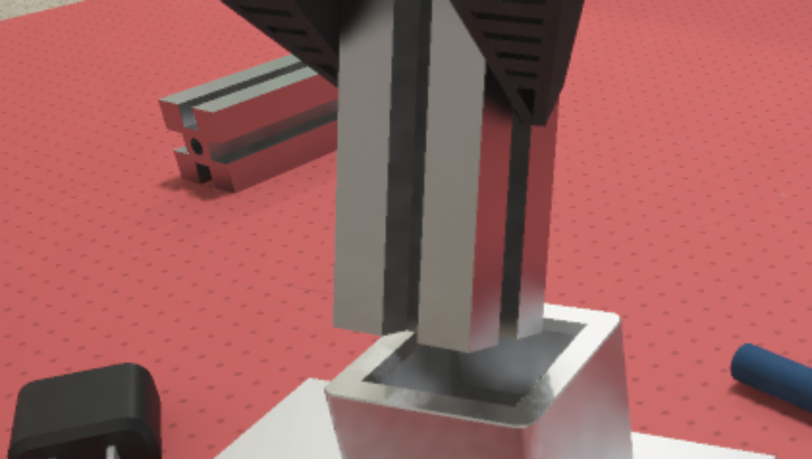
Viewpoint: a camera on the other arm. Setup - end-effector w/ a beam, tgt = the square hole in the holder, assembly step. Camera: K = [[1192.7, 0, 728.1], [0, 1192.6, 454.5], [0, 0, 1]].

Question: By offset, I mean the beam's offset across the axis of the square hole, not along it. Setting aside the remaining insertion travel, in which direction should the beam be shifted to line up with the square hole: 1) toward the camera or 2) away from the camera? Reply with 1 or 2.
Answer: 2
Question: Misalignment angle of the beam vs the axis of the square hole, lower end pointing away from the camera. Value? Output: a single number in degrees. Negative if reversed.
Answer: -16
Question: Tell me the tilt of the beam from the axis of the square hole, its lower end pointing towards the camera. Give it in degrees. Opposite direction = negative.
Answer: 16
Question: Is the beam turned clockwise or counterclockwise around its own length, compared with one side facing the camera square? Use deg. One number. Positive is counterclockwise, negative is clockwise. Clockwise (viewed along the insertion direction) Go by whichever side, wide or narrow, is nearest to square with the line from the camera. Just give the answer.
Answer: -31
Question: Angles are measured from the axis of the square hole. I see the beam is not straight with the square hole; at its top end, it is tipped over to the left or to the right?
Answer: It is tipped to the right.
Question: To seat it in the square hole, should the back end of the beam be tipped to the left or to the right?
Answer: left
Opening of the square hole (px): (478, 351)
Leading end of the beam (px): (441, 329)
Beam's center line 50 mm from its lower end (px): (454, 72)
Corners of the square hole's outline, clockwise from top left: (374, 377), (450, 308), (576, 326), (511, 400)
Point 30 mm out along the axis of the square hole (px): (456, 217)
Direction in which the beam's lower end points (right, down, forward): [-0.11, 0.96, 0.27]
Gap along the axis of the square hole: 8 mm
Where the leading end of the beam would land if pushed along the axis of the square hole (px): (447, 363)
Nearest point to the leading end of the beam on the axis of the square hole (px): (473, 318)
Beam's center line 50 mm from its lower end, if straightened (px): (395, 83)
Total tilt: 21 degrees
